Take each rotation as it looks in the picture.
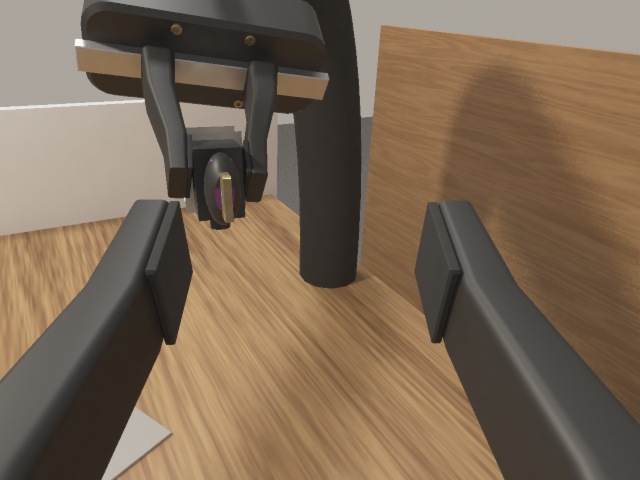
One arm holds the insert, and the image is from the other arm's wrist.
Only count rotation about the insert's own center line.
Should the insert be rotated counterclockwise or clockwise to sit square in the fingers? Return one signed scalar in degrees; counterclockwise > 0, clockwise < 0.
-8
